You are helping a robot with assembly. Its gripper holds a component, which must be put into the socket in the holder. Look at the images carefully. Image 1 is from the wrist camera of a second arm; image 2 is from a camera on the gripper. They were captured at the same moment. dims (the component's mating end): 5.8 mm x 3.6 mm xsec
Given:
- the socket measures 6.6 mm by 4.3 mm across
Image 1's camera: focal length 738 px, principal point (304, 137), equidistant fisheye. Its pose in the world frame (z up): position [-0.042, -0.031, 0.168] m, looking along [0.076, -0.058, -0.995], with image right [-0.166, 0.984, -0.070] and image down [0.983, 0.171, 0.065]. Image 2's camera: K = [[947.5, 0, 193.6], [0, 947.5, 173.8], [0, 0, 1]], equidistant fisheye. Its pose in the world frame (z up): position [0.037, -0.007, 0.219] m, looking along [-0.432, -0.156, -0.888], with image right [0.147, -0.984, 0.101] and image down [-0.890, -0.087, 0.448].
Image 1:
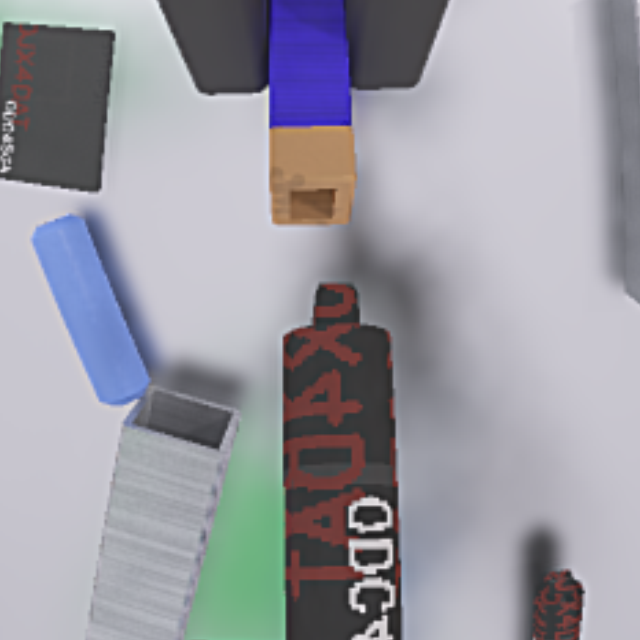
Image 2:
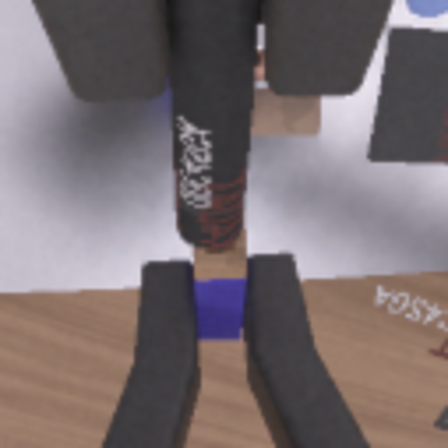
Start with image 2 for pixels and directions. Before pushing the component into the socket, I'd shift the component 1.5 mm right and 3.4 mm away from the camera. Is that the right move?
No. Tilt the component's rear end 2.9 deg away from the camera, pivoting on its tip. Then make that move, and push it straight in.
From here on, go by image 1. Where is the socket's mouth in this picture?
(312, 205)
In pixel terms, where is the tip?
(334, 293)
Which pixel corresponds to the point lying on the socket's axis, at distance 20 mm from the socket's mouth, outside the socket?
(318, 409)
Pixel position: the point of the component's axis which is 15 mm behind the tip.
(338, 463)
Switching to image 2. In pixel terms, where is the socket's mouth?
(219, 232)
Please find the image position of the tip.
(209, 224)
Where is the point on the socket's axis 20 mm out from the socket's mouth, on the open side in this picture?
(219, 169)
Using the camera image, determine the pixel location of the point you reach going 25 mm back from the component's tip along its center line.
(210, 142)
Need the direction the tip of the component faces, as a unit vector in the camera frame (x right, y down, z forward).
[0.01, 0.42, 0.91]
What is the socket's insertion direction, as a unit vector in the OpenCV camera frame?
[0.02, 0.47, 0.88]
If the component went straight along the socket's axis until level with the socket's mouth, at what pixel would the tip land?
(209, 254)
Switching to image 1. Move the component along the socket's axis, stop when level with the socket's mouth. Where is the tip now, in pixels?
(329, 188)
